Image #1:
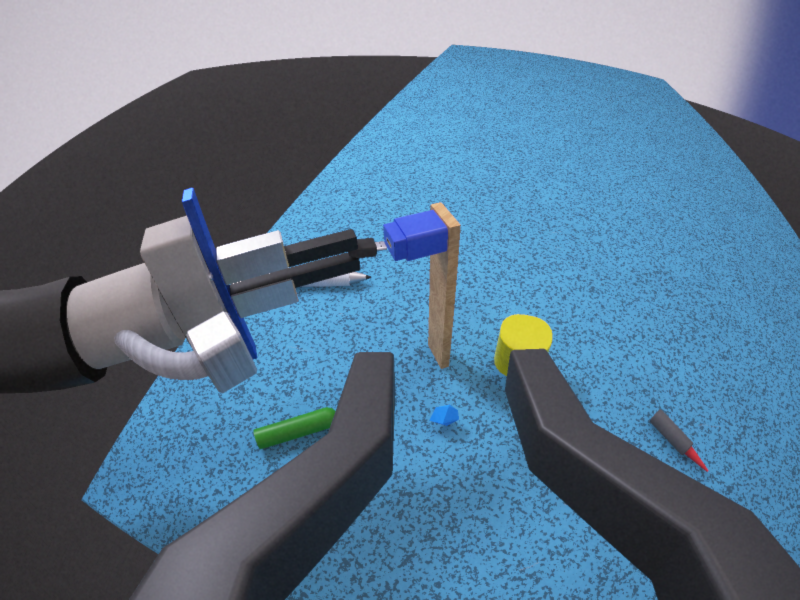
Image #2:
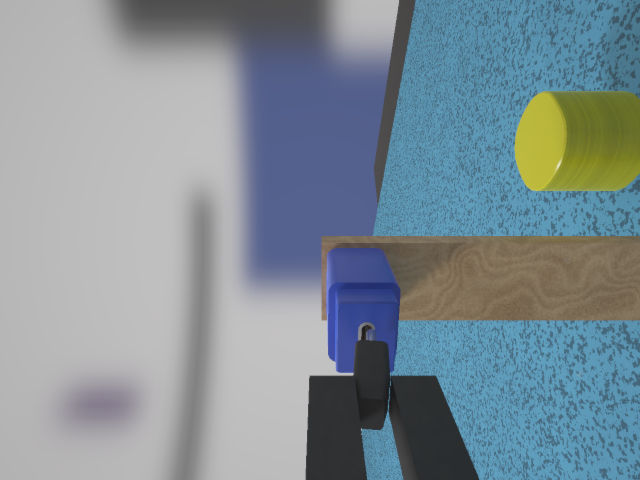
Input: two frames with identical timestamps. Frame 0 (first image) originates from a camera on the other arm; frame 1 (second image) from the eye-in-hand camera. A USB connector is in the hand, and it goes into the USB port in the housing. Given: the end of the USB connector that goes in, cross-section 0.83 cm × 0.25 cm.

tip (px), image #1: [385, 245]
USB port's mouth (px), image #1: [389, 242]
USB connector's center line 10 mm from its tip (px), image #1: [370, 247]
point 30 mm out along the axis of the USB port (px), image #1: [344, 254]
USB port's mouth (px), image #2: [366, 339]
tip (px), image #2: [371, 341]
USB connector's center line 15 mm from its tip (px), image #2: [370, 382]
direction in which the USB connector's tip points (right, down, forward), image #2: [0.12, -0.39, 0.91]
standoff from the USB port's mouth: 3 mm
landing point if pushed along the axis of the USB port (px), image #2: [369, 335]
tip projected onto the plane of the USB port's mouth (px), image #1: [389, 244]

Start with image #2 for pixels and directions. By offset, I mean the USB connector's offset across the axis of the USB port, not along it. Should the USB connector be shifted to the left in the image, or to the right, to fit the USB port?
It should be shifted to the left.

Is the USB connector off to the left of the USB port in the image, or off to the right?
It's off to the right.

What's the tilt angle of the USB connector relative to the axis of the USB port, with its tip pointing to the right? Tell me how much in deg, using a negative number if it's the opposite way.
7

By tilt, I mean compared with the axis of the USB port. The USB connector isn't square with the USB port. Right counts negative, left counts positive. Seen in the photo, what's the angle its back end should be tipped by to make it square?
-7°

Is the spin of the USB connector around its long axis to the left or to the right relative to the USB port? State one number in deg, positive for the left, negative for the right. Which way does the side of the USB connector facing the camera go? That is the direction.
0

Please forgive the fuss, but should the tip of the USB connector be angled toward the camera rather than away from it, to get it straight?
No

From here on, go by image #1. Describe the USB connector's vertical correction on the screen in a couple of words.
Move it up

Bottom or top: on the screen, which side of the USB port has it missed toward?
bottom
